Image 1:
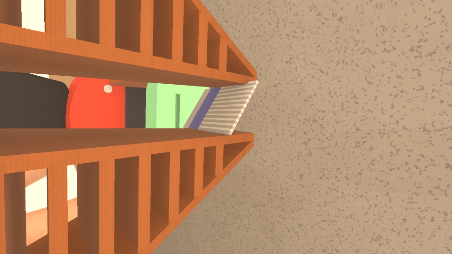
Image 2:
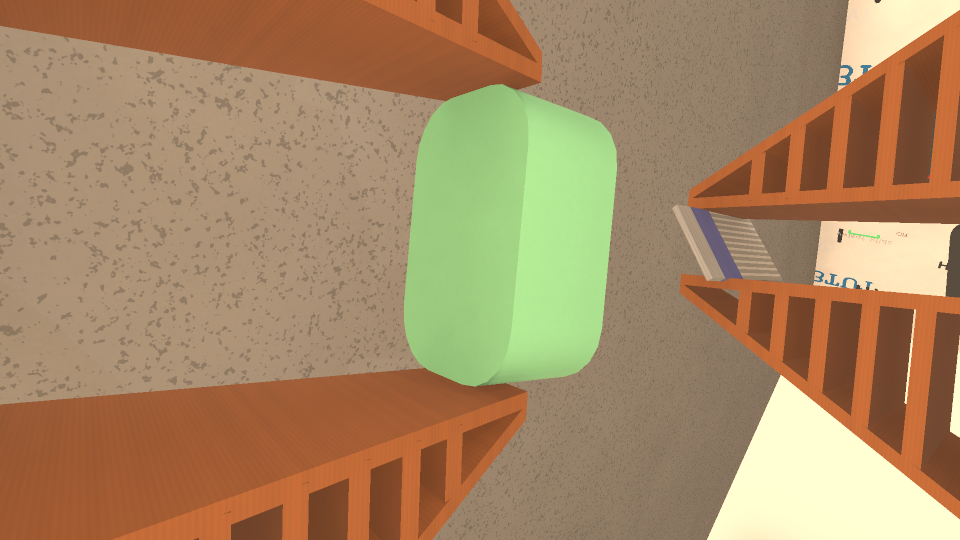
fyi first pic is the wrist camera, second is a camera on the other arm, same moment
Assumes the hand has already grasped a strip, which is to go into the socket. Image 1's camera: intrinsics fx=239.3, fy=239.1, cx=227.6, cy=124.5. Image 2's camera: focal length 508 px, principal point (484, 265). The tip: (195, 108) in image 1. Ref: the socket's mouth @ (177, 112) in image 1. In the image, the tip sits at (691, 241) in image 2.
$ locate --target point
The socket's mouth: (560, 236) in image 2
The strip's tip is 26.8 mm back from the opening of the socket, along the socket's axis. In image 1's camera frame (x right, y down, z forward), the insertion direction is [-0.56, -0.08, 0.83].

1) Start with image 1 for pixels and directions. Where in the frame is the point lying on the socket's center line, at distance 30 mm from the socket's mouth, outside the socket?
(214, 115)

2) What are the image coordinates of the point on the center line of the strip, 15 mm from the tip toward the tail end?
(219, 107)

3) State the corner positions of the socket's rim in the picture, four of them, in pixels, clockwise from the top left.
(176, 94), (180, 94), (179, 129), (175, 130)

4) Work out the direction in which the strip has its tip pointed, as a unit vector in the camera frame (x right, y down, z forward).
[-0.53, -0.04, 0.84]

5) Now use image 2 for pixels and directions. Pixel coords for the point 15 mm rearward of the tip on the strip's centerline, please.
(736, 246)

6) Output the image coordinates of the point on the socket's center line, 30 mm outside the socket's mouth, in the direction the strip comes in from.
(674, 252)

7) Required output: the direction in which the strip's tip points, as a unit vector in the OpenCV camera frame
[-0.80, -0.03, -0.60]

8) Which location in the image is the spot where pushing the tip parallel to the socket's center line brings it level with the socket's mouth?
(588, 223)

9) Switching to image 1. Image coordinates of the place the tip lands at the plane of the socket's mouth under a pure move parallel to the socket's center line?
(166, 107)

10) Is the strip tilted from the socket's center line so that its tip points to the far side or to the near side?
Far side

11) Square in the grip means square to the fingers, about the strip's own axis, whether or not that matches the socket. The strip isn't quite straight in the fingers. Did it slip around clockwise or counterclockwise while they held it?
It slipped around clockwise, 31 degrees.

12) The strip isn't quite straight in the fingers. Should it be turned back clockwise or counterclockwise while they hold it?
It should be turned back counterclockwise, 31 degrees.

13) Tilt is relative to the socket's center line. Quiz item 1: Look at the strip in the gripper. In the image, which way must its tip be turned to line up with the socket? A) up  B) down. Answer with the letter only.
A

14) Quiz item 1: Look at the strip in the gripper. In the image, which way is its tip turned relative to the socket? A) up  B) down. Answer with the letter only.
B

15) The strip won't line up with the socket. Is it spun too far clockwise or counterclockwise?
It's spun 31° too far clockwise.

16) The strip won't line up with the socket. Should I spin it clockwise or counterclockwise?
Spin it 31° counterclockwise.

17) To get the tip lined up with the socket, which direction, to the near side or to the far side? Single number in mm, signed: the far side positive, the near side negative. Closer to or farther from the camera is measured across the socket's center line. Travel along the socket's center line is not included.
5.0

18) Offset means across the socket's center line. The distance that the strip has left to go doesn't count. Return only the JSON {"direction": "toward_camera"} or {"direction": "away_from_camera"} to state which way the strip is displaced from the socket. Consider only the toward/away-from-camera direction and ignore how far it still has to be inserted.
{"direction": "toward_camera"}

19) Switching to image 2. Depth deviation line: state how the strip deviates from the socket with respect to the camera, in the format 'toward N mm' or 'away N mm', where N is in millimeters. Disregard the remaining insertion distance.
toward 4.7 mm

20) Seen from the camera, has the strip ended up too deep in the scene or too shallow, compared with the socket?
Too shallow
